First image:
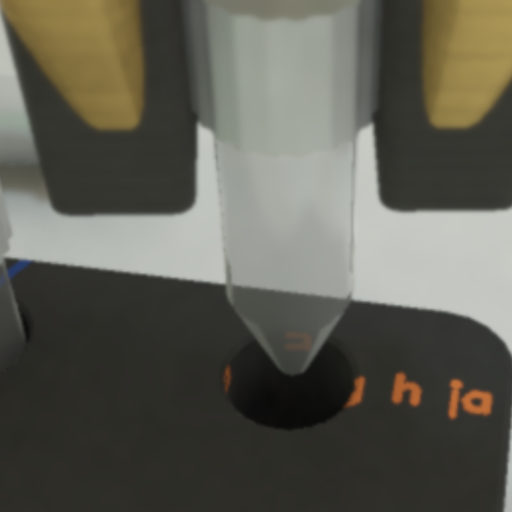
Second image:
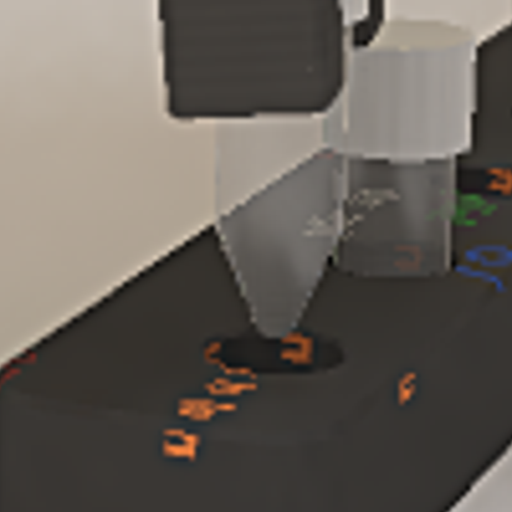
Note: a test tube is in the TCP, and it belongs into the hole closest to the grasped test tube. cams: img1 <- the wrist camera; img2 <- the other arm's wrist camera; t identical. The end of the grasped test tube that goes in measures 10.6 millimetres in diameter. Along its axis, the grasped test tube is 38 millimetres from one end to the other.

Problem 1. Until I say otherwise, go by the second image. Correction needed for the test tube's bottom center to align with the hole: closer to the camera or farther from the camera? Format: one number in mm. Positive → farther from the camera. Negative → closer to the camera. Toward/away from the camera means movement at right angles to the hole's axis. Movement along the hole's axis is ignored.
0.3
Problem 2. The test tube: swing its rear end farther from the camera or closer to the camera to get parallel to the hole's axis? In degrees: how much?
0°
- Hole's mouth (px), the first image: (289, 376)
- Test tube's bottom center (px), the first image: (292, 363)
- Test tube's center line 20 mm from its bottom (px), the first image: (287, 183)
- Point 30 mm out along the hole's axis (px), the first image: (280, 88)
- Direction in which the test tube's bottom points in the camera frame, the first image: [-0.04, 0.61, 0.79]
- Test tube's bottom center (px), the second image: (275, 333)
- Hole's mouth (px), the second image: (275, 350)
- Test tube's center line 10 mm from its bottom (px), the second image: (278, 219)
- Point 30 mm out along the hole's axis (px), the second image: (286, 2)
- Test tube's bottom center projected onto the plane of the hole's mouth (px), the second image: (274, 351)
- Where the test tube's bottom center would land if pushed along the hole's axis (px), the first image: (293, 376)
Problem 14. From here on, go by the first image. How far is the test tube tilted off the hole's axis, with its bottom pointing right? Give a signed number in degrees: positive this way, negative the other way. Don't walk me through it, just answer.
0
